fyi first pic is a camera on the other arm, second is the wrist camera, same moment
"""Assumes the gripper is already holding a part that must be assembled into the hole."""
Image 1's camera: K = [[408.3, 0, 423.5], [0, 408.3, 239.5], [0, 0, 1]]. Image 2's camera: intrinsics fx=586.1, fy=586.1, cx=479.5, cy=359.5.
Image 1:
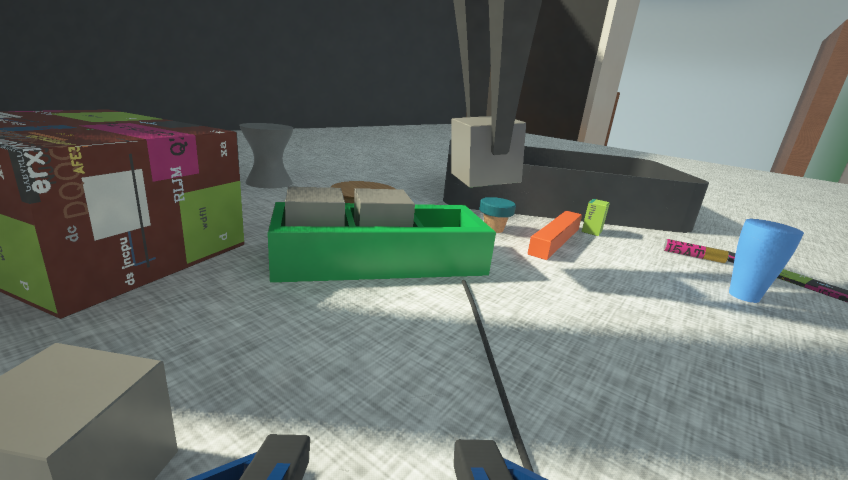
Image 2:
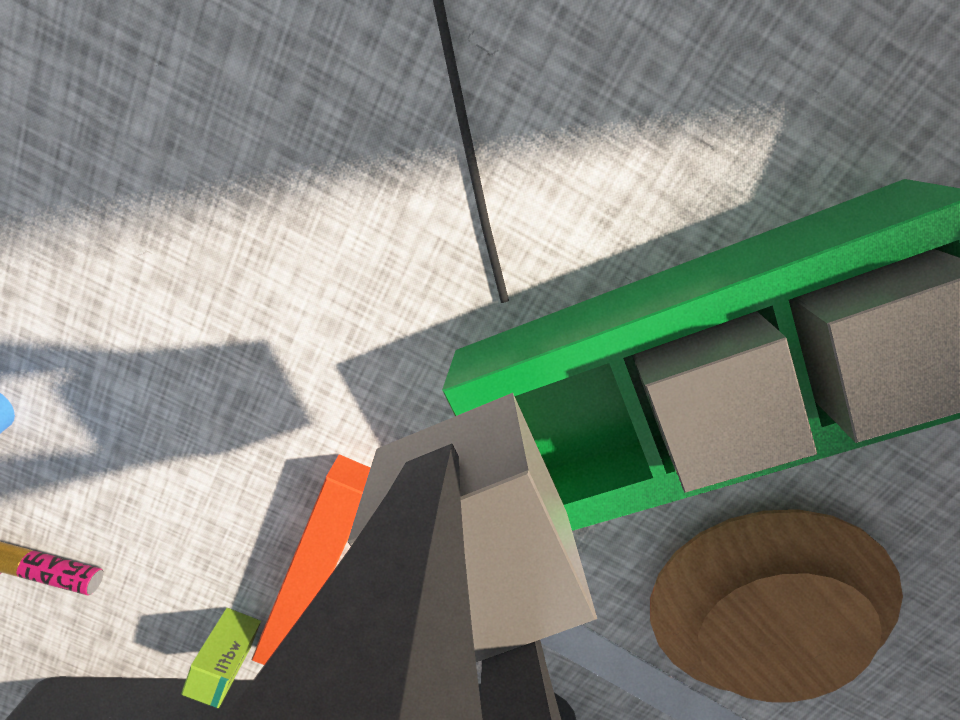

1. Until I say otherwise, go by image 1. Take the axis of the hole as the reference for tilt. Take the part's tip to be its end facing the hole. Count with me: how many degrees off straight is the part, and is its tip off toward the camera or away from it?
4 degrees, away from the camera.

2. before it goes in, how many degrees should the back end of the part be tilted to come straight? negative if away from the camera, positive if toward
-4°

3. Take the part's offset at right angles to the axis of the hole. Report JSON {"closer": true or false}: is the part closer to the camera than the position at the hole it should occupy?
{"closer": true}

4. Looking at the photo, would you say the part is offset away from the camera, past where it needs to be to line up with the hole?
No

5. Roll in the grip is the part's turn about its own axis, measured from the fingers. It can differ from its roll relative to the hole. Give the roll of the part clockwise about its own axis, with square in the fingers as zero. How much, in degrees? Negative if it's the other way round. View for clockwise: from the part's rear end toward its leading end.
0

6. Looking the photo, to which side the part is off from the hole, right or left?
Right

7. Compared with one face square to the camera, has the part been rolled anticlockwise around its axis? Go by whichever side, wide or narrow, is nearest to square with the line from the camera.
Yes

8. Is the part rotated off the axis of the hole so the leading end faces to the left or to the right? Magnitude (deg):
Right, 6°

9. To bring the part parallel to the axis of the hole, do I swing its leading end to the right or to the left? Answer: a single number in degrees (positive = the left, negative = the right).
6
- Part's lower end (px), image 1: (485, 177)
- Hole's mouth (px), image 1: (444, 217)
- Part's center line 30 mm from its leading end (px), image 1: (486, 128)
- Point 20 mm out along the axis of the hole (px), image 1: (447, 188)
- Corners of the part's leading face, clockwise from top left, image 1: (452, 173), (498, 169), (520, 182), (469, 187)
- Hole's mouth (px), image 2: (566, 444)
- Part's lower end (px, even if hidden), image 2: (473, 480)
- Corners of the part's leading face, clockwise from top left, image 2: (379, 448), (511, 394), (564, 510), (439, 558)
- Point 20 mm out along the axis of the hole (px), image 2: (570, 485)
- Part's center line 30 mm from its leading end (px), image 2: (475, 566)
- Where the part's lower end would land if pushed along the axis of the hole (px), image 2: (484, 415)
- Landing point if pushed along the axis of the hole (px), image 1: (477, 225)

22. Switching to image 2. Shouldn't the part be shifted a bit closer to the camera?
No
